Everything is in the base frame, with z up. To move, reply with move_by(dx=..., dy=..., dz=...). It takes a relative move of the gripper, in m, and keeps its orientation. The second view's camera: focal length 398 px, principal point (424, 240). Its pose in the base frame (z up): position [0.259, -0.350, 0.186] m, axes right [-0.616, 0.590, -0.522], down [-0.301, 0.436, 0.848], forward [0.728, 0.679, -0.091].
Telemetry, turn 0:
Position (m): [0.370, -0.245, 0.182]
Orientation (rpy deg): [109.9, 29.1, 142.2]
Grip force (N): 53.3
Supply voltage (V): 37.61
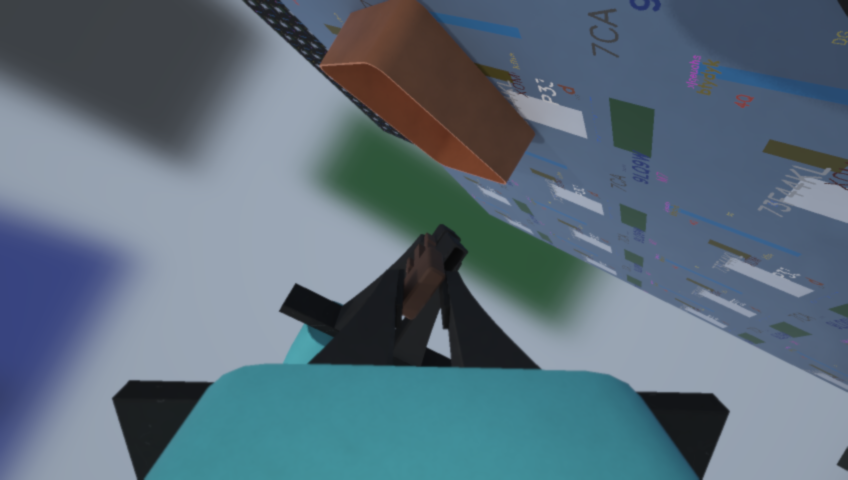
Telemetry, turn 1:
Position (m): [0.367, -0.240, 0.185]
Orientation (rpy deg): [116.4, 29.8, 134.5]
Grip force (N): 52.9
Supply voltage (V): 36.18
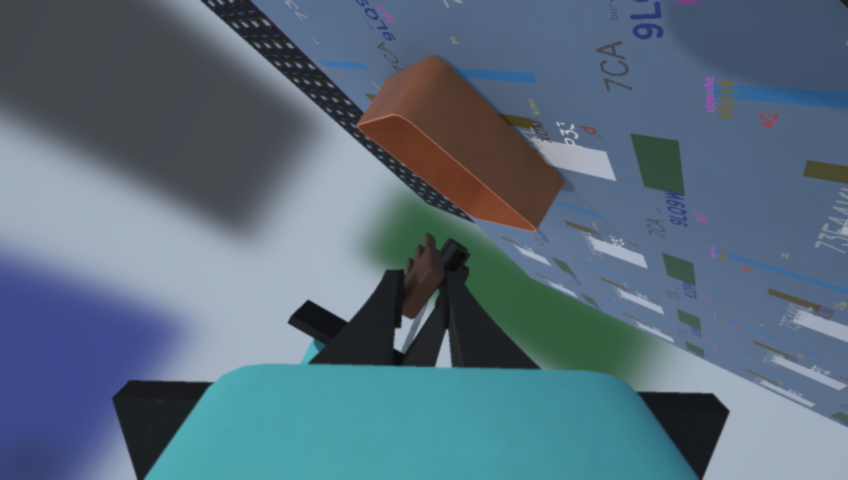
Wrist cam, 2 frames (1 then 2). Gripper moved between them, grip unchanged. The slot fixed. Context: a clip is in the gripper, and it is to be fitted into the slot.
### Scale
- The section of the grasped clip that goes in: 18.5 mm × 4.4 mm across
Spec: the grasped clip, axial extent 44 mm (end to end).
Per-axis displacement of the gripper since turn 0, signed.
[-0.003, 0.005, 0.003]

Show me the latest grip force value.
52.9 N

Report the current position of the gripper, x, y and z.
[0.367, -0.240, 0.185]
